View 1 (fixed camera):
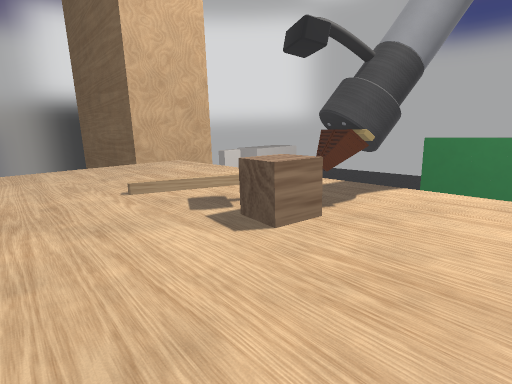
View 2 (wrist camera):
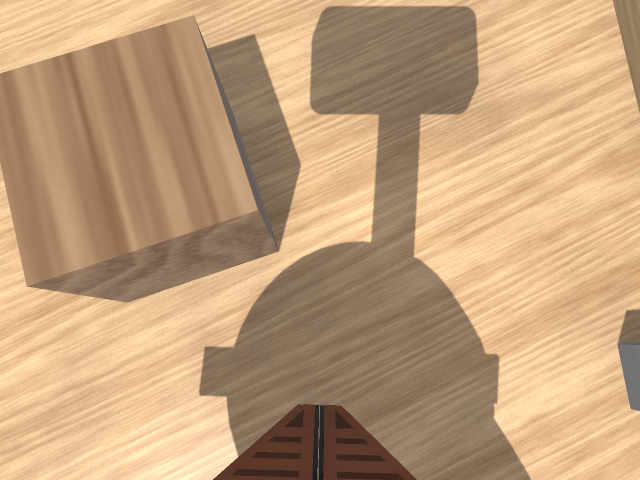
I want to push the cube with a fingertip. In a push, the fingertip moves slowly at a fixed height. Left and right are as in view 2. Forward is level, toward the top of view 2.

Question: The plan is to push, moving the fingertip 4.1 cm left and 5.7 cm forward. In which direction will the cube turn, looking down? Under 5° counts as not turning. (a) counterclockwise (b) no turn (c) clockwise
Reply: b
